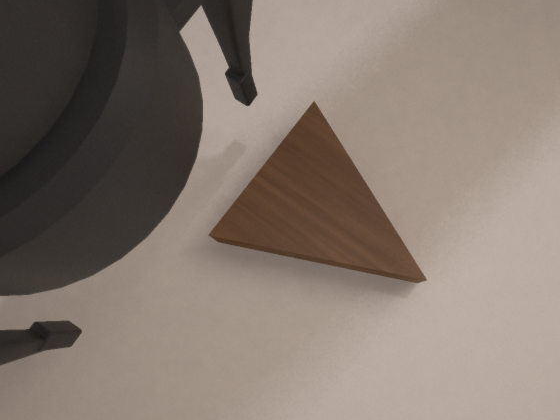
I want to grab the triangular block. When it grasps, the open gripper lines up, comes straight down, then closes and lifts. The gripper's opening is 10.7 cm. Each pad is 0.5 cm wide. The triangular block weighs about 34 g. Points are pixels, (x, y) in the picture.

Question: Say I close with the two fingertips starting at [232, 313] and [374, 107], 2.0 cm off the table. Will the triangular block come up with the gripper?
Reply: No.
